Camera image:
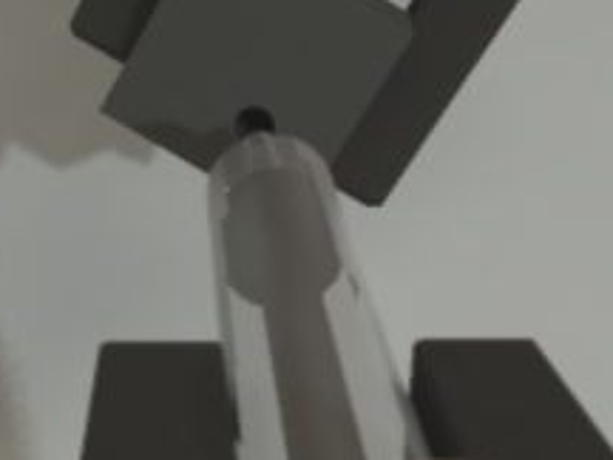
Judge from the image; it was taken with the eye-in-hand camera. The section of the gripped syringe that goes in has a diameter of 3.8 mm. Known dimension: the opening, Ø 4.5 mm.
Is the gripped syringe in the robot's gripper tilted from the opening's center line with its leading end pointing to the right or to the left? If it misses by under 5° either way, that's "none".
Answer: Left
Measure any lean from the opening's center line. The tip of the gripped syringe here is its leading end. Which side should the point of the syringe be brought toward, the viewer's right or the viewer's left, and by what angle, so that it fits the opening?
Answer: The viewer's right, 8°
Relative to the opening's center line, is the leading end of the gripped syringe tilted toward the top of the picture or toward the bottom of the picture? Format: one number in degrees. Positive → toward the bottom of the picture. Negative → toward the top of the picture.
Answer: -4
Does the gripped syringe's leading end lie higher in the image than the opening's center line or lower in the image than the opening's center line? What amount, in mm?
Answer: 0.0 mm
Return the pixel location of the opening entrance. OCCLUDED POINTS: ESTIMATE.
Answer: (254, 126)
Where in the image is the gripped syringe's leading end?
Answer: (258, 145)
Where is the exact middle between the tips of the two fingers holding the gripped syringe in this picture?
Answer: (314, 415)
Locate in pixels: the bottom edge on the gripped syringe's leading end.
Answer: (258, 158)
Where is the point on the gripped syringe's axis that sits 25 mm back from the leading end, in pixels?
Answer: (278, 237)
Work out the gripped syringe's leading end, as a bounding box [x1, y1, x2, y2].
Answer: [244, 131, 273, 158]
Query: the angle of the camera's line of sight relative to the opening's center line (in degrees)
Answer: 14
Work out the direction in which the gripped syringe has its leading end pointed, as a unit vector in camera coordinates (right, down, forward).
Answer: [0.02, -0.37, 0.93]
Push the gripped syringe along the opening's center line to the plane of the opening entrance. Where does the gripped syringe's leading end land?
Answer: (263, 127)
